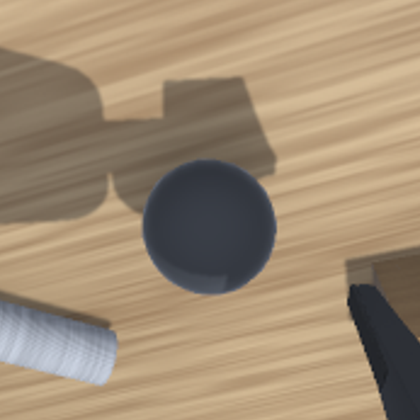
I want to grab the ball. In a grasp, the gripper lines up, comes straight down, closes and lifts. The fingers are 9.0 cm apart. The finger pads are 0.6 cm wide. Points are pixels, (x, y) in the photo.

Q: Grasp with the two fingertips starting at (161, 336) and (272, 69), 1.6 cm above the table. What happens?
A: It's held firmly, and lifts cleanly.
